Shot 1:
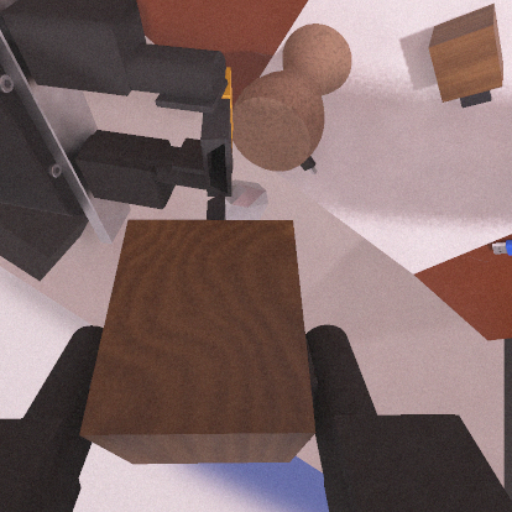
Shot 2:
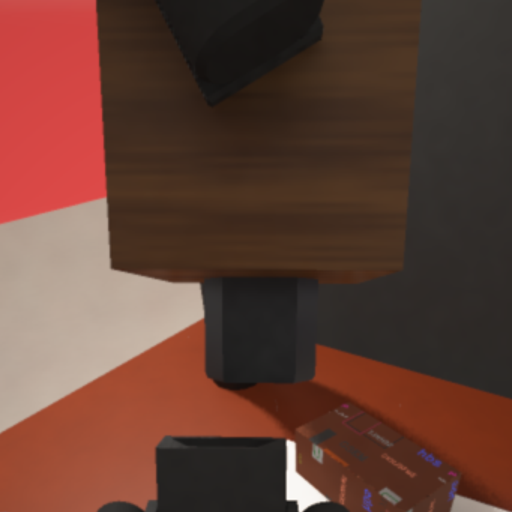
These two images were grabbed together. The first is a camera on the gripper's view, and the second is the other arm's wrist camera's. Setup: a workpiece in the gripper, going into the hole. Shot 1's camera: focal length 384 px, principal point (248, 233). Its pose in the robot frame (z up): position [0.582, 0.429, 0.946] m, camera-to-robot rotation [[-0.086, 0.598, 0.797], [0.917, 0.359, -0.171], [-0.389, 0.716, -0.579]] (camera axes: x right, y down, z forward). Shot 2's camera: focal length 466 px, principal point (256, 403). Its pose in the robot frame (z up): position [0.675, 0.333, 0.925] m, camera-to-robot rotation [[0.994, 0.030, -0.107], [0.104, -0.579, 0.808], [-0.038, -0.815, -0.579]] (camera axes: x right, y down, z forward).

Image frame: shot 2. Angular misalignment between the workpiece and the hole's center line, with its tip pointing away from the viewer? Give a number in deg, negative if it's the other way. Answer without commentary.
0

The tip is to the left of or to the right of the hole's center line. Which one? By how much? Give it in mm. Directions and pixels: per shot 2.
Right, 6.3 mm

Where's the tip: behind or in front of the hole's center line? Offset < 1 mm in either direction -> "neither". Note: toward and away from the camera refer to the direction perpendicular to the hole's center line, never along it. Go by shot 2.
neither

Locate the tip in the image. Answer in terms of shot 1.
(217, 213)

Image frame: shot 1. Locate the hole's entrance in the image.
(217, 170)

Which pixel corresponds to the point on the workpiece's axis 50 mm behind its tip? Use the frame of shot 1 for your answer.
(208, 398)

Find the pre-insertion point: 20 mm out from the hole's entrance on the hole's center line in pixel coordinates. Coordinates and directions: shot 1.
(214, 224)

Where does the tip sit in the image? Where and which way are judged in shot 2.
(259, 380)

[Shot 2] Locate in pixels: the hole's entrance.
(223, 442)

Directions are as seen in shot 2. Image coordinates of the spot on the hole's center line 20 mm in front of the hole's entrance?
(222, 328)

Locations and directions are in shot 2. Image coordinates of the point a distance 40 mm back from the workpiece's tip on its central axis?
(261, 126)

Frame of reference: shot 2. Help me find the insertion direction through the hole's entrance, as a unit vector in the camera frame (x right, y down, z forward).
[-0.01, 0.98, 0.21]

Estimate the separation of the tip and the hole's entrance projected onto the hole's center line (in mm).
11.2 mm

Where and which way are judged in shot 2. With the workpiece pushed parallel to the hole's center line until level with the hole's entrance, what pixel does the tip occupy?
(258, 442)

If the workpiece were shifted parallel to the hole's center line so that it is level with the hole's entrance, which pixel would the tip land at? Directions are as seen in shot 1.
(218, 185)

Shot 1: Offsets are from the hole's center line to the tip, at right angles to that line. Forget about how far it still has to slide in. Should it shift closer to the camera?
Yes
